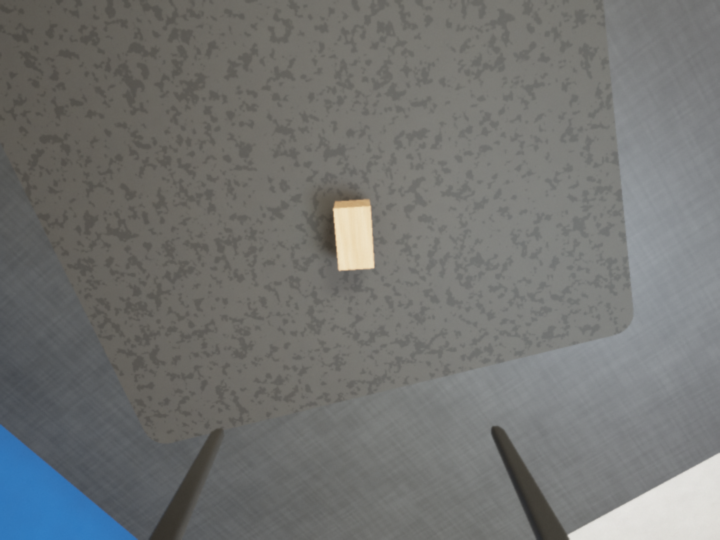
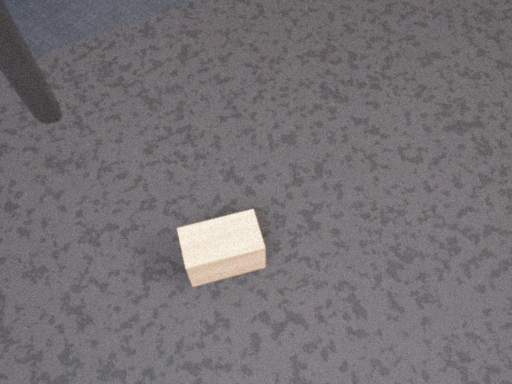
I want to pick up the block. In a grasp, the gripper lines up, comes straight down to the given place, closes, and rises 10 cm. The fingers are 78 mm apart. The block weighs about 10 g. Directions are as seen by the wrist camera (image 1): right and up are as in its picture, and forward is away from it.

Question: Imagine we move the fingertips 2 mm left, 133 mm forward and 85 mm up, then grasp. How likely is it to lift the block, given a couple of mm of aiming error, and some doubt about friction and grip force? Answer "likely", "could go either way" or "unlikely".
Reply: could go either way
